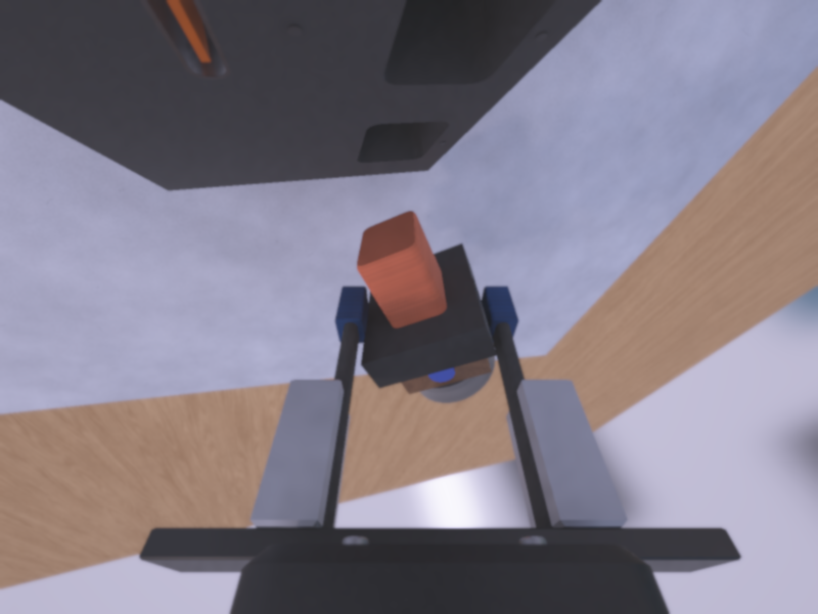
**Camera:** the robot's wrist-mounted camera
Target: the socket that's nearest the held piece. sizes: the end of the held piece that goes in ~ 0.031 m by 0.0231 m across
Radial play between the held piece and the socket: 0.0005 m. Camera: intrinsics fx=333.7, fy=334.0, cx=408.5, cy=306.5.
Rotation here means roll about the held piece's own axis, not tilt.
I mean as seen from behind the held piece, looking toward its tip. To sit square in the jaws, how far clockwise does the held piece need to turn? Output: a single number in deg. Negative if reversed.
-1
